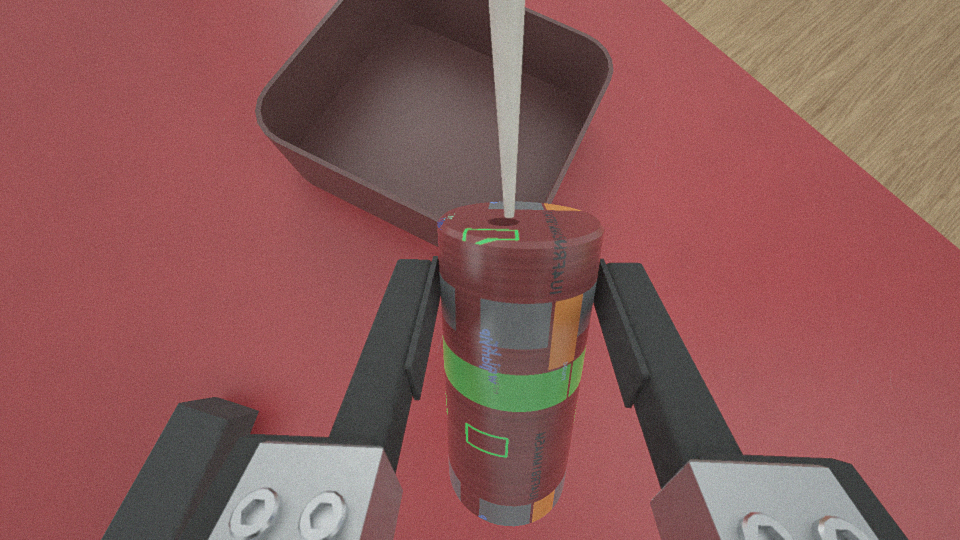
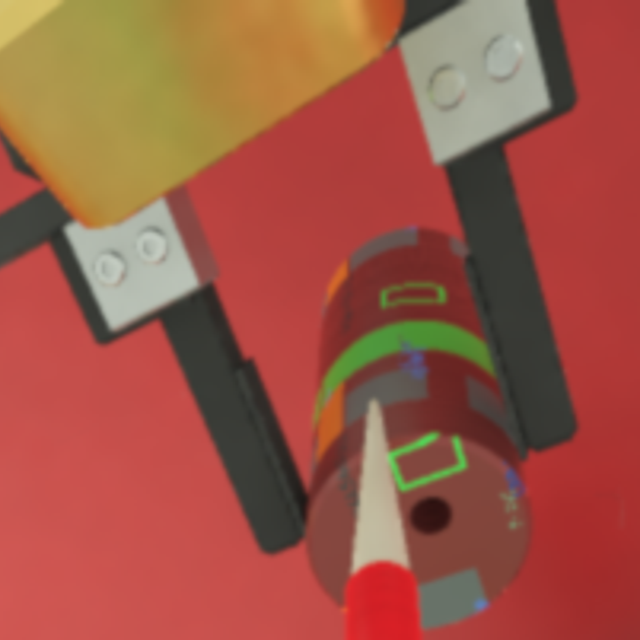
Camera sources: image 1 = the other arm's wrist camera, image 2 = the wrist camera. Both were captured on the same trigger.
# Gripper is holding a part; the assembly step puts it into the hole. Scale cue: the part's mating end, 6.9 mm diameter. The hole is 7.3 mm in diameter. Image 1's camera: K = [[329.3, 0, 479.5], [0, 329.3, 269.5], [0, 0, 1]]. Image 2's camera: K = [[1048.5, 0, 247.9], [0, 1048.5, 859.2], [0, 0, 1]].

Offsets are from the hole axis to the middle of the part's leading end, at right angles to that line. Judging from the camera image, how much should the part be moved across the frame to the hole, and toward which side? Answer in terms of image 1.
1.0 mm toward the left
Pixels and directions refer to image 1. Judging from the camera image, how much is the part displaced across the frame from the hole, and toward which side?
1.0 mm toward the right
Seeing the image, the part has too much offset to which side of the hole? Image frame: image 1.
The right
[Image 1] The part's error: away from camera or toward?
Toward the camera.
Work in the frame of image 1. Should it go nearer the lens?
No
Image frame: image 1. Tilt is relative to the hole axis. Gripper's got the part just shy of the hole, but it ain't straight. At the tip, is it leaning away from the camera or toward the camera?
Away
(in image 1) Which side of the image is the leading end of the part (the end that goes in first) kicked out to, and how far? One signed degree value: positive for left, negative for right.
-2.9°
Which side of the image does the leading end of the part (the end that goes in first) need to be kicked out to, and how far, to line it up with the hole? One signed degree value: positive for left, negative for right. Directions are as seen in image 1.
2.9°
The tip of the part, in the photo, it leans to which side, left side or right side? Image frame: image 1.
right
